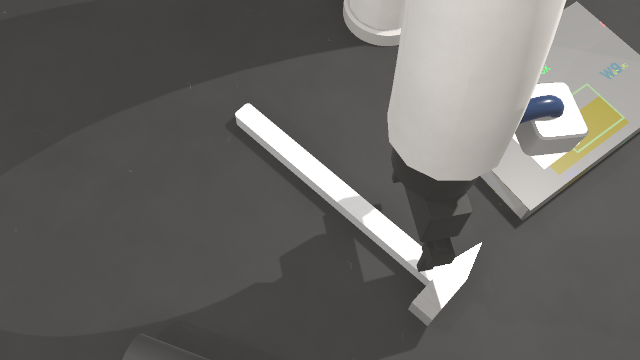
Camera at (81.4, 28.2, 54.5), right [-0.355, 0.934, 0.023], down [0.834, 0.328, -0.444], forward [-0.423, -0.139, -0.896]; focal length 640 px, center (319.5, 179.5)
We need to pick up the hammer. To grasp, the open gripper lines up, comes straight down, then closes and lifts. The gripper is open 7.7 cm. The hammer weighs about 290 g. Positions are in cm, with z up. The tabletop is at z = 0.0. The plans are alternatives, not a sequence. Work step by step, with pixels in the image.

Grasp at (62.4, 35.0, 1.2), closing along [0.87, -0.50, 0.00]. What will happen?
Open fingertips: (427, 325) and (490, 270)
Their height above the table: 1.2 cm
Way in: clear.
The fingers overlap it by 1.0 cm from their tips.
They meet a corner or a slope.
That's too steep for friction to hold.
Answer: It slips out as the fingers close.

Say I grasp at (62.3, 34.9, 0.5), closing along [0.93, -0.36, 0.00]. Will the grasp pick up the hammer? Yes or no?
Open fingertips: (429, 331) and (481, 267)
Their height above the table: 0.5 cm
Way in: clear.
The fingers overlap it by 1.7 cm from their tips.
They only catch its edge, so the first finger pushes it aside.
Answer: No

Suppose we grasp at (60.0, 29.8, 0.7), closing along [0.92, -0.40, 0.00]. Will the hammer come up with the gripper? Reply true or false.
Open fingertips: (380, 284) and (436, 226)
Their height above the table: 0.7 cm
Way in: clear.
The fingers overlap it by 0.9 cm from their tips.
Width at the pads: 1.9 cm
Once gripped, the pads press on it head-on.
Weight: about 290 g
Center of mass: (425, 269), 2.0 cm horizontally from the middle of where it's gripped
The pads can hold that.
Answer: true

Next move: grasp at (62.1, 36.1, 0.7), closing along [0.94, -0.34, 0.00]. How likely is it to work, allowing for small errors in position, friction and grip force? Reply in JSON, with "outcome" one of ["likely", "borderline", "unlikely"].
Open fingertips: (445, 334) and (495, 268)
Their height above the table: 0.7 cm
Way in: clear.
Between the pads: nothing. They close 0.7 cm to the side of it.
Answer: {"outcome": "unlikely"}

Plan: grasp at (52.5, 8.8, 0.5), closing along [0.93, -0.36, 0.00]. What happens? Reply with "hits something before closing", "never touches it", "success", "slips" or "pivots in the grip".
Open fingertips: (199, 139) and (255, 90)
Their height above the table: 0.5 cm
Way in: clear.
Between the pads: nothing. They close 0.3 cm to the side of it.
Answer: never touches it
